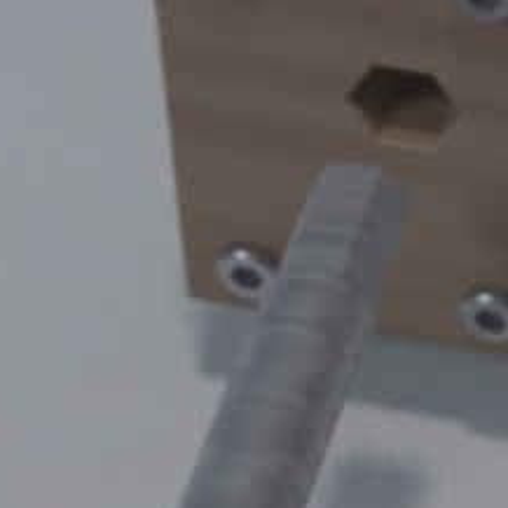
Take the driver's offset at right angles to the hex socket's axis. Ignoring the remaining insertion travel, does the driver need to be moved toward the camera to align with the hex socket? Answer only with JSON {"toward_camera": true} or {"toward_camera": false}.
{"toward_camera": false}
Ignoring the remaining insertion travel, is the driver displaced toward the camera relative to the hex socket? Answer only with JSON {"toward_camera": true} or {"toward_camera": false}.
{"toward_camera": true}
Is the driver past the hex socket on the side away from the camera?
No
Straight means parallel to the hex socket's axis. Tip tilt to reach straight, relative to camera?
2° away from the camera.
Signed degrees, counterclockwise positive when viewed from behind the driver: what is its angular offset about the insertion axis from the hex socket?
+5
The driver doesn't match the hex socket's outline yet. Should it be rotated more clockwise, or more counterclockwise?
It should be rotated more clockwise.
